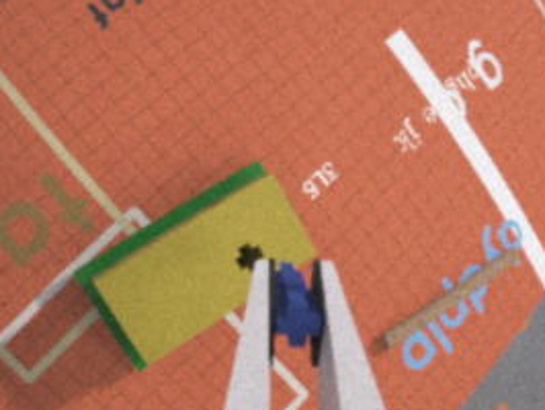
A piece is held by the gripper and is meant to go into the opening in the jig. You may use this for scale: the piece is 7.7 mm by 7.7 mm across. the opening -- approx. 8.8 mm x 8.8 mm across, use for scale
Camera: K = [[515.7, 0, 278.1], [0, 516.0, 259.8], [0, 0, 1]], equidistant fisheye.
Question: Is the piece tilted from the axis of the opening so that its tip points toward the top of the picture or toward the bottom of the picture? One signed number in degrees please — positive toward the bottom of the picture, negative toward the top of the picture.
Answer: -10
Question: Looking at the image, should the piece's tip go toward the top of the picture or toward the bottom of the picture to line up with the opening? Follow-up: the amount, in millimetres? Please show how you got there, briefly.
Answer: Tip at (285, 276), opening at (249, 257)
Gap along the axis ≈ 27.3 mm
Pushed straight in, it lands at (254, 270)
Its miss has a component of 11.5 px toward the bottom of the picture
Scale that way ≈ 3.2 px/mm
Offset = 11.5 / 3.2 = 3.6 mm
So: Up, 3.6 mm
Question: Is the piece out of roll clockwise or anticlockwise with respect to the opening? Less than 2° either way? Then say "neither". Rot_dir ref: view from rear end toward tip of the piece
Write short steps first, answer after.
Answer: Across its tip, its midline runs from (270, 276) to (300, 276)
Matched to the opening, that would run from (272, 283) to (298, 269)
So it's rolled about 31° clockwise
So: Clockwise
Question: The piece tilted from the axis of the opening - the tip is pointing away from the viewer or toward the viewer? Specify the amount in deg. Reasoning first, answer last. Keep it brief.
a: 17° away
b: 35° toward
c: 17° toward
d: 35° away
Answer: Tip at (285, 276)
30 mm back along its center line: (292, 303)
If it were straight, that would be at (337, 286)
The difference has a component of 37.6 px toward the viewer
At about 4.34 px/mm, that's 37.6 / 4.34 = 8.7 mm
Its rear end leans asin(8.7 / 30) = 17° that way, so its tip points away from the viewer
So: a
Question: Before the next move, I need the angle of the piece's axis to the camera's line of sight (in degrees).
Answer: 11°
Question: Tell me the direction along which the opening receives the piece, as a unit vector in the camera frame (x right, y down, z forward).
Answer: [-0.35, -0.04, 0.94]
